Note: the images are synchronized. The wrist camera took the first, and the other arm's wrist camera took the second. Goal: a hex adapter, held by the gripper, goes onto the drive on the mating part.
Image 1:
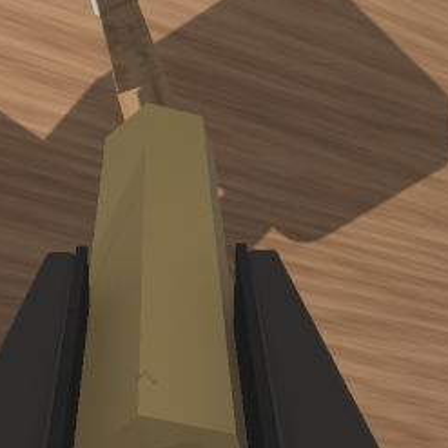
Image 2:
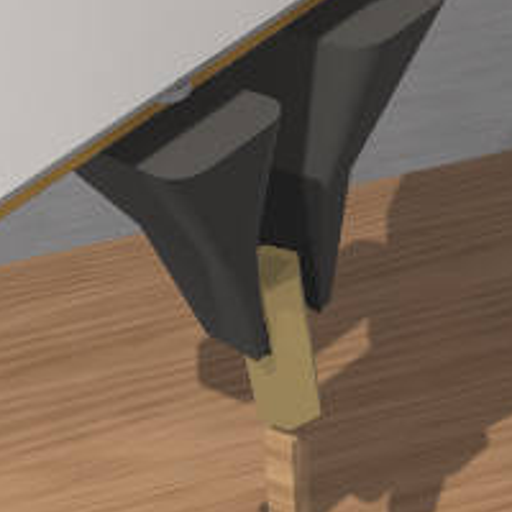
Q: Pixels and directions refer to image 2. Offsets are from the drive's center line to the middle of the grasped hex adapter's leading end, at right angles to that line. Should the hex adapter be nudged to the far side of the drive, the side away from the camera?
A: Yes
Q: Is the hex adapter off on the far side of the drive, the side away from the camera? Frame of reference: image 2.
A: No
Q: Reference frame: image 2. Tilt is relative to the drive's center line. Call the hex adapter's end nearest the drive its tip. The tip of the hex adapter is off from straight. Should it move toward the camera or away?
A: toward
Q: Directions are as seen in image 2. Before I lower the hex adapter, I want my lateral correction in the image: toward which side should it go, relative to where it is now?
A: The left.
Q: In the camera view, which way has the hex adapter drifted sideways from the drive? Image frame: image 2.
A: To the right
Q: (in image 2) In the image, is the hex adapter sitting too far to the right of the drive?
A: Yes
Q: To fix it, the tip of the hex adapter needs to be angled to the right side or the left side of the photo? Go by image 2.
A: It needs to be angled to the left side.
